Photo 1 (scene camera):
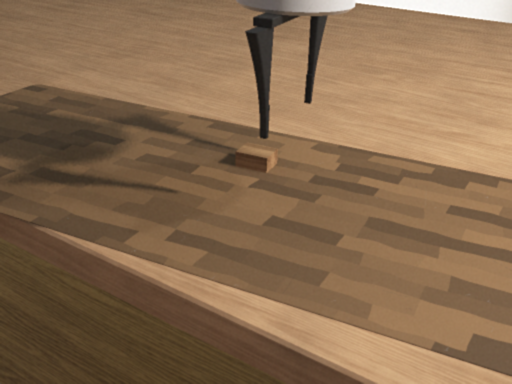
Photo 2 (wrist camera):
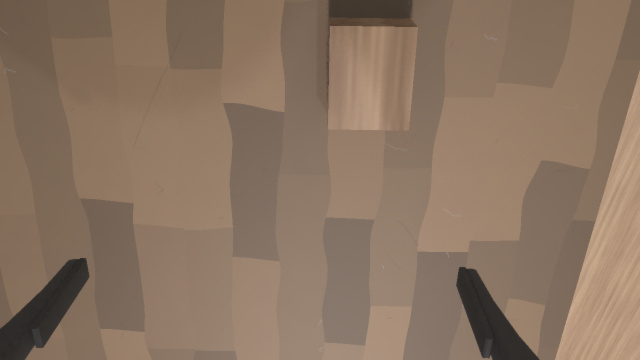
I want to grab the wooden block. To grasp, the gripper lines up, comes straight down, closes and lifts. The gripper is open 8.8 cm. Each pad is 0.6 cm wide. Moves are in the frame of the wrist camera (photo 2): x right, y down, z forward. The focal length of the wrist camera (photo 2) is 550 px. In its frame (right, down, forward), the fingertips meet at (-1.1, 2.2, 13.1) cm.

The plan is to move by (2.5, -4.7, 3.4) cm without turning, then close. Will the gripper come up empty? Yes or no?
No

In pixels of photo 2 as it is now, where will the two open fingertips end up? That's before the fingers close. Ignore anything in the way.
(220, 91) and (514, 99)

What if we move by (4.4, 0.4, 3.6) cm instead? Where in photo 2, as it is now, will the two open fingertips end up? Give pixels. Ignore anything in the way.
(283, 261) and (571, 268)

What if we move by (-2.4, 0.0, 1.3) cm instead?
(15, 259) and (352, 267)
